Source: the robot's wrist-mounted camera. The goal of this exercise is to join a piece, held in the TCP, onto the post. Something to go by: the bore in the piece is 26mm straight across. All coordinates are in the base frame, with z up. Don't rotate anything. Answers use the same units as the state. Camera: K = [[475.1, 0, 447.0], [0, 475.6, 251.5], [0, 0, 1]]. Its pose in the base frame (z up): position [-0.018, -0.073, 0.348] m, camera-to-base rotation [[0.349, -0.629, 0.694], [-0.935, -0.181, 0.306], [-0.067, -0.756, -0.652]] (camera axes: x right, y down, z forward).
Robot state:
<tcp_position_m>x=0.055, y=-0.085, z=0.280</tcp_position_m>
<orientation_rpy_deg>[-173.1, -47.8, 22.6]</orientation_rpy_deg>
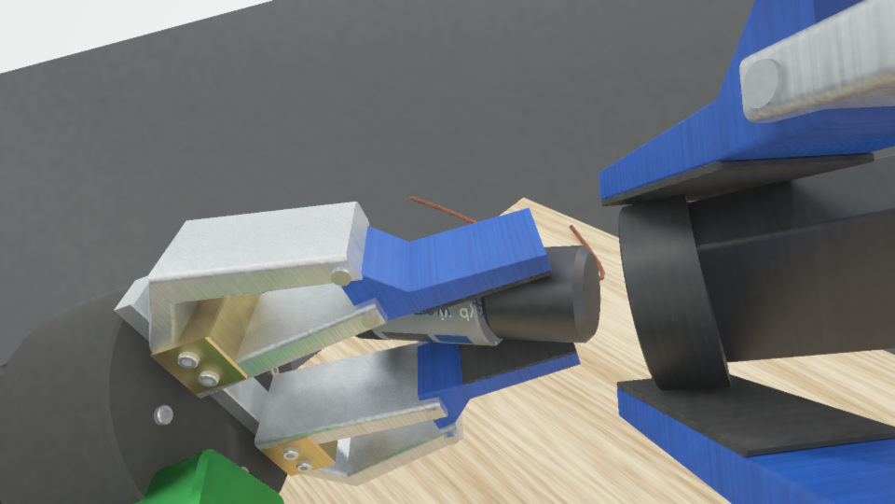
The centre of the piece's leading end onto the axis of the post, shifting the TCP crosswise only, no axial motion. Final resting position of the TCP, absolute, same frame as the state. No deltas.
x=0.079, y=-0.091, z=0.258

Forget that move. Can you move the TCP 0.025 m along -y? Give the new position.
x=0.055, y=-0.110, z=0.280

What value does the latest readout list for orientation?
[-173.1, -47.8, 22.6]
